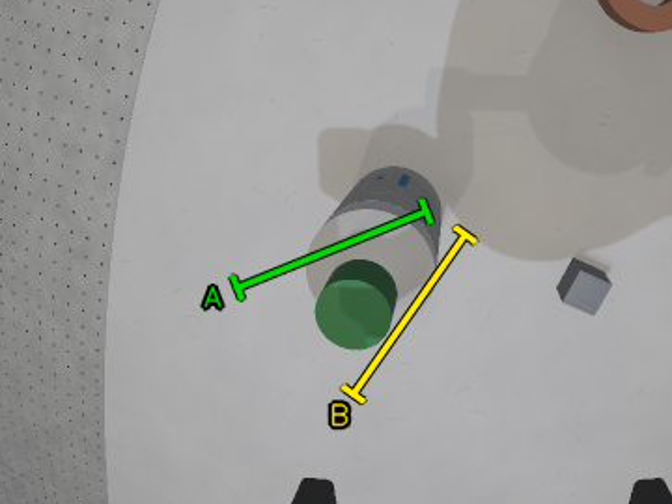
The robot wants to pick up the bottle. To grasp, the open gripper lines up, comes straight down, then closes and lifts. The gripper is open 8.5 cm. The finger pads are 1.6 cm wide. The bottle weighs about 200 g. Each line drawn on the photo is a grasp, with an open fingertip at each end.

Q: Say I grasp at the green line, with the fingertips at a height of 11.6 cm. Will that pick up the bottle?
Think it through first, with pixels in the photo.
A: Open fingertips: (237, 287) and (426, 211)
Way in: clear.
The fingers overlap it by 2.3 cm from their tips.
They only catch its edge, so the first finger pushes it aside.
Answer: No.
